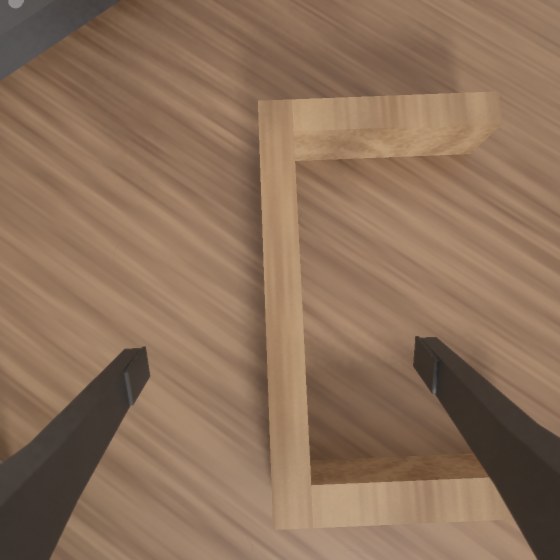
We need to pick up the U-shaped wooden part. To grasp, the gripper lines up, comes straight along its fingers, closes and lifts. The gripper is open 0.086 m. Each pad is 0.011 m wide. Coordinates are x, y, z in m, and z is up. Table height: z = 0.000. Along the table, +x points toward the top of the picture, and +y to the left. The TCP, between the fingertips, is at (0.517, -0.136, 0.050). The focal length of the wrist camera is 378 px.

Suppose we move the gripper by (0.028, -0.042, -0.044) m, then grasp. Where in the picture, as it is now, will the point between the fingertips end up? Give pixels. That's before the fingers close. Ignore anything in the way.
(375, 288)

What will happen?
A finger hits the U-shaped wooden part on the way in.

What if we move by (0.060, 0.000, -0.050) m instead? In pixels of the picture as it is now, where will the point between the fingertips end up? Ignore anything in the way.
(281, 221)

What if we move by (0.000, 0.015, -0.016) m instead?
(241, 353)
